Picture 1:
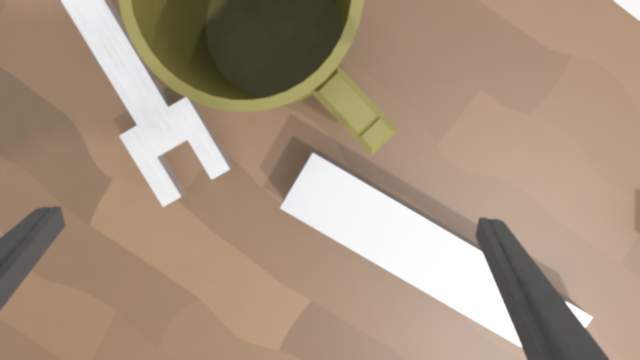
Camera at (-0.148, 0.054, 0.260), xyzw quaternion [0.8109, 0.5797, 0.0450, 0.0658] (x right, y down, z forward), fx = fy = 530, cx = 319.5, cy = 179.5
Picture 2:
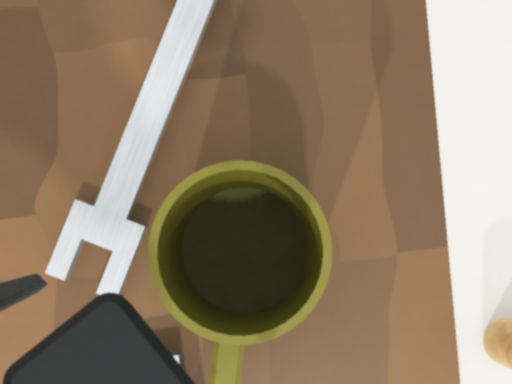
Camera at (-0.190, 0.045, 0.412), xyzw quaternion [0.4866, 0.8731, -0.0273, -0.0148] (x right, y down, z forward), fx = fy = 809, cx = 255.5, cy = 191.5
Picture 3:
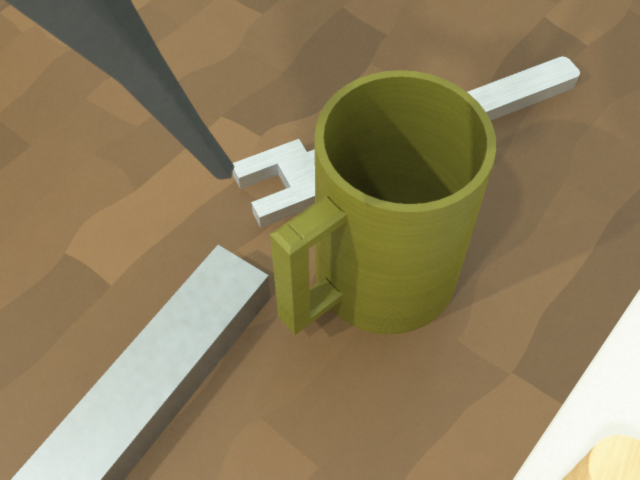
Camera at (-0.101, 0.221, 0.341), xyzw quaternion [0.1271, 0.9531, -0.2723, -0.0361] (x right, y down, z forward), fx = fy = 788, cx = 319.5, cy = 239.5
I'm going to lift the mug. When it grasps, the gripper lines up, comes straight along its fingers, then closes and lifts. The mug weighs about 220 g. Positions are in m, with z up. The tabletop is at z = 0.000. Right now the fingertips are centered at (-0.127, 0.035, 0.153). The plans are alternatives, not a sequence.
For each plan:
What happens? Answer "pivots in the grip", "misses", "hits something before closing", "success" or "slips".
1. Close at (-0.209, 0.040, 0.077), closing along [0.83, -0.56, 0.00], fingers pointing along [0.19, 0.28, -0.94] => hits something before closing
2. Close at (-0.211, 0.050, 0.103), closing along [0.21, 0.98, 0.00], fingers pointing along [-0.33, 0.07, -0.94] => slips
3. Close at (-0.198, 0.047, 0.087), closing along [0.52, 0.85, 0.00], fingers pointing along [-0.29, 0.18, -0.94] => success
